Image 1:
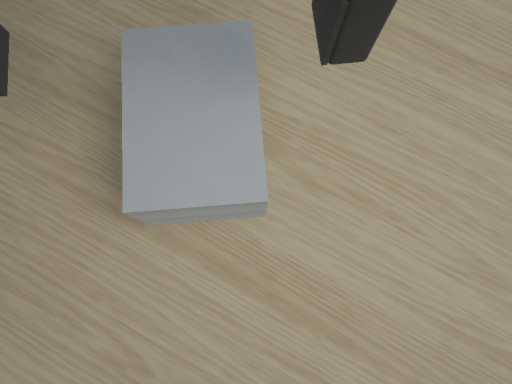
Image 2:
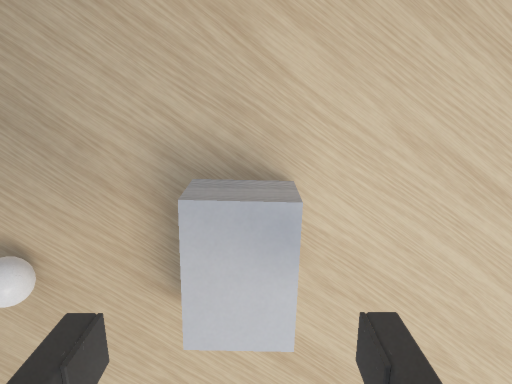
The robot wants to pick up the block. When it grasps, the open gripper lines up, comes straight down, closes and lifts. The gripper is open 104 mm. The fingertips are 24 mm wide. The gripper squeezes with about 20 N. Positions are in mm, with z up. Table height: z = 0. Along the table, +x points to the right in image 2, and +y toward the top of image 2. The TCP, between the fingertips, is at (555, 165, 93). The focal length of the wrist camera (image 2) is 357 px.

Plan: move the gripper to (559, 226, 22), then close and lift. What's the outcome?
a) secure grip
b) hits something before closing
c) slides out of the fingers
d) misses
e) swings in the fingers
d
